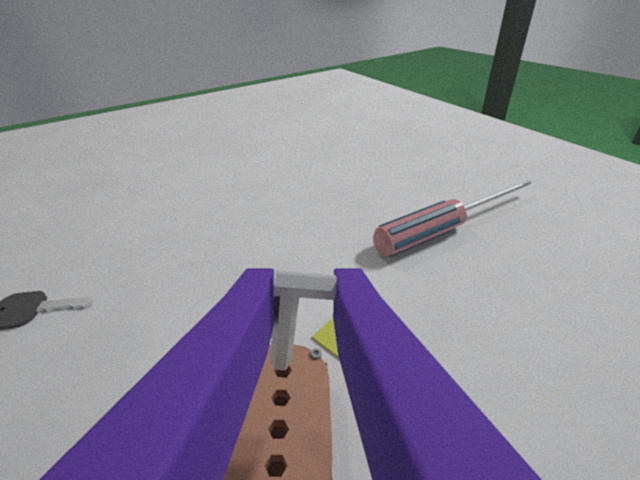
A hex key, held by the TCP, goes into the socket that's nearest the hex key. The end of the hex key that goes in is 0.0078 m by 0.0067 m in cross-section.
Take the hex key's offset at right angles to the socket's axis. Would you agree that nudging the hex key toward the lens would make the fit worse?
No

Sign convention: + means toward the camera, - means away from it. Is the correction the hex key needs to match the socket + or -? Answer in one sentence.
The correction is +.

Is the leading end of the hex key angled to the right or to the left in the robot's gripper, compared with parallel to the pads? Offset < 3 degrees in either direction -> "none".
Left

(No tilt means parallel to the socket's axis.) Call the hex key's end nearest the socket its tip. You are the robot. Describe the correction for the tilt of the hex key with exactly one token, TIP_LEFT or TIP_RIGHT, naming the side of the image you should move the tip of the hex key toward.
TIP_RIGHT

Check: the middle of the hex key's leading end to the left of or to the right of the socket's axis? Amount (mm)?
0.1 mm right

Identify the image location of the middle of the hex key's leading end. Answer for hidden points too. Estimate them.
[280, 362]

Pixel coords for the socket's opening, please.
[280, 397]

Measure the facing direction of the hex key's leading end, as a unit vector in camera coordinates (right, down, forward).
[-0.11, 0.80, 0.60]

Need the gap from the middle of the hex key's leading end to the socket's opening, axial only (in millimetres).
22.2

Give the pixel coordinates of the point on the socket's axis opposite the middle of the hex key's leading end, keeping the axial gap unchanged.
[280, 365]
